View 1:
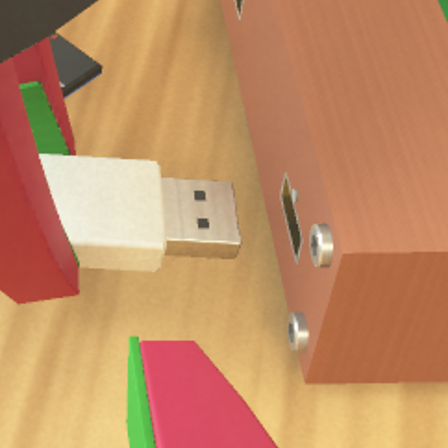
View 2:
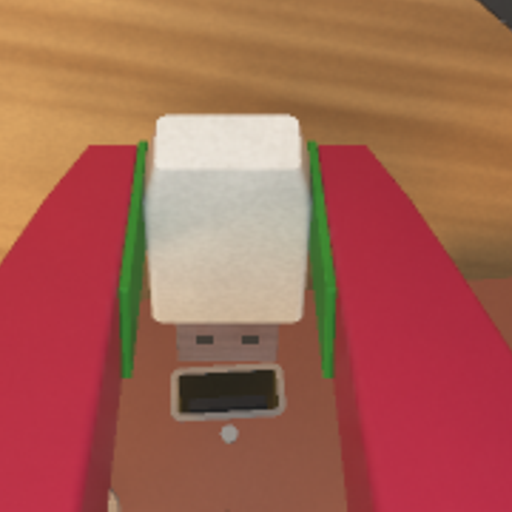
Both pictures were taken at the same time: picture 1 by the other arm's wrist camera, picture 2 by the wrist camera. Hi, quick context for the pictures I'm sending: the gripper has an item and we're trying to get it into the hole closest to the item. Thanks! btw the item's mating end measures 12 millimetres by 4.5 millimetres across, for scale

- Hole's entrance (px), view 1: [291, 217]
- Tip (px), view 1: [234, 220]
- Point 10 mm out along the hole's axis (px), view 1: [228, 218]
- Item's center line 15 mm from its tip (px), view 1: [140, 214]
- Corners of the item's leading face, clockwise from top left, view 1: [233, 181], [241, 243], [235, 260], [227, 198]
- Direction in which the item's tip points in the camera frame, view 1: [1.00, 0.07, 0.05]
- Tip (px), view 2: [227, 344]
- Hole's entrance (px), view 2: [227, 391]
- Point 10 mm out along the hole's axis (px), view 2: [224, 346]
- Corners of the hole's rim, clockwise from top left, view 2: [177, 375], [275, 369], [279, 408], [177, 415]
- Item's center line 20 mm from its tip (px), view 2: [227, 255]
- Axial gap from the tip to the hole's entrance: 0.0089 m
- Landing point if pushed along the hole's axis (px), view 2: [229, 384]
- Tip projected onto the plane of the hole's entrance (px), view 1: [290, 219]
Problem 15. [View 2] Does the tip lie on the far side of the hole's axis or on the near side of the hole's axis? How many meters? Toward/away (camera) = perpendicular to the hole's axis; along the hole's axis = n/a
0.0010 m to the far side
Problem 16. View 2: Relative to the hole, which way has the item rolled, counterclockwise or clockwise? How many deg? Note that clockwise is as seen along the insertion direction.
3 deg clockwise
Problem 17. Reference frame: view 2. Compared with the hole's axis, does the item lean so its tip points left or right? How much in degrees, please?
2 deg left
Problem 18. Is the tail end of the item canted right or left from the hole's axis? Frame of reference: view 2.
Right
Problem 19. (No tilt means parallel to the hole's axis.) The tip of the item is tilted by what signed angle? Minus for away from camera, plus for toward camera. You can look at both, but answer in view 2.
-5°
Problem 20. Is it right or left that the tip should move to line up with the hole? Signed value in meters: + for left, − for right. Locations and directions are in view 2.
0.0004
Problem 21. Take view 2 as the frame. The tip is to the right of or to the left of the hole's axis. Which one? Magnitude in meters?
0.0004 m right
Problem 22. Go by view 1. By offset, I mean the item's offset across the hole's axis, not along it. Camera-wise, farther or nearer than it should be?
Farther
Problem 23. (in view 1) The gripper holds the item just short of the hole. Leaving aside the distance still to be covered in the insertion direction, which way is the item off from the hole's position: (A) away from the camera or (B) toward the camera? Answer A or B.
A
